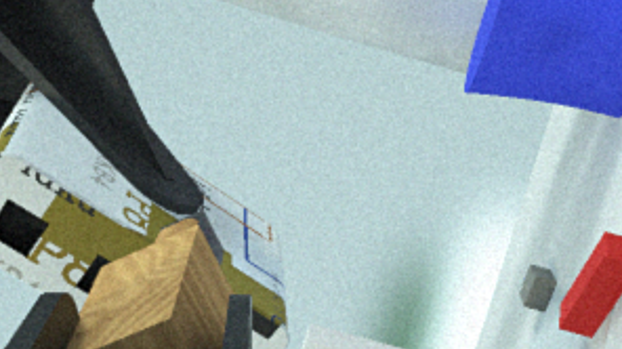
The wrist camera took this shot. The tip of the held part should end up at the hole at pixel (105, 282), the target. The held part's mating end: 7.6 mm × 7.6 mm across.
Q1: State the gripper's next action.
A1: Tilt the held part's tail end 5° to the right and 4° away from the viewer, pivoting on its leading end. Roll it 28° anticlockwise, as seen from its tail end. Move the held part 13.8 mm to the left and 23.6 mm away from the viewer. Then slide it straight in.
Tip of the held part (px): (193, 238)
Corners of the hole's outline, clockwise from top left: (98, 253), (136, 277), (113, 309), (74, 286)
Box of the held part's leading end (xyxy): [161, 208, 224, 267]
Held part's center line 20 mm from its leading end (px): (178, 288)
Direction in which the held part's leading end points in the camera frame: [0.04, -0.48, 0.88]
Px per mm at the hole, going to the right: 5.3
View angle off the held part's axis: 22°
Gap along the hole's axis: 23.6 mm
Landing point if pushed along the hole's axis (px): (197, 182)
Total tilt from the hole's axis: 6°
